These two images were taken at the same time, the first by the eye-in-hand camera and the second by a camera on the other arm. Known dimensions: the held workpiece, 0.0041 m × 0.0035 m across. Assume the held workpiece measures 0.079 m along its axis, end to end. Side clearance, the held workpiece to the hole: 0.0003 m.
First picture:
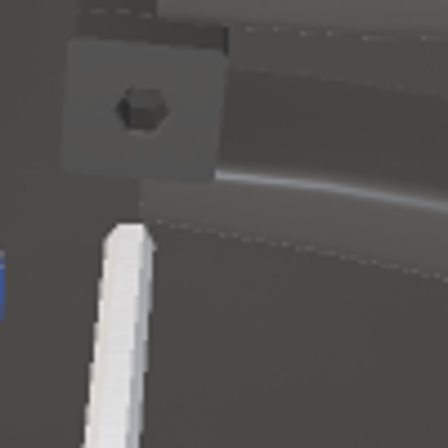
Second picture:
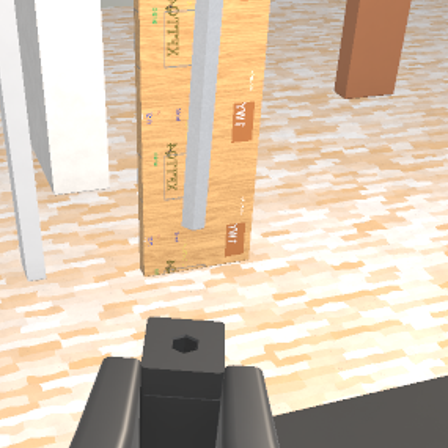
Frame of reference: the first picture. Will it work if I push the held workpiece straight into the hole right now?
Yes. It's lined up and straight, so guide it straight in.
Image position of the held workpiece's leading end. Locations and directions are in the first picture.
[130, 240]
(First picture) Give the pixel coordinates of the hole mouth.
[142, 112]
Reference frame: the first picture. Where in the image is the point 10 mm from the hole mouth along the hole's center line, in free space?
[138, 165]
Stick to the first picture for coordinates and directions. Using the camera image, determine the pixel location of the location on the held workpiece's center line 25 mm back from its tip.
[114, 411]
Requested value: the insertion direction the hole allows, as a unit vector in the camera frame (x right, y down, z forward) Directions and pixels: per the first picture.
[0.03, -0.63, 0.78]
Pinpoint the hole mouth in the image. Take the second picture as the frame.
[184, 343]
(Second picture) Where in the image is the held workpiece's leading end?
[193, 225]
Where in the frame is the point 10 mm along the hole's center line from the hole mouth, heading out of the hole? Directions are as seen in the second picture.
[187, 295]
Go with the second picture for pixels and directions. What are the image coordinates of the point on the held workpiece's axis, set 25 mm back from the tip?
[205, 58]
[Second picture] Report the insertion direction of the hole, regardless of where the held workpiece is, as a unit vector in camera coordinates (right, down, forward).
[-0.07, 0.77, 0.63]
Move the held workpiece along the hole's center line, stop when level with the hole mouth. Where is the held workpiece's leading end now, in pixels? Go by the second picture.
[184, 343]
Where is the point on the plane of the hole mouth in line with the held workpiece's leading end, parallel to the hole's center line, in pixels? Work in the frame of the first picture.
[141, 112]
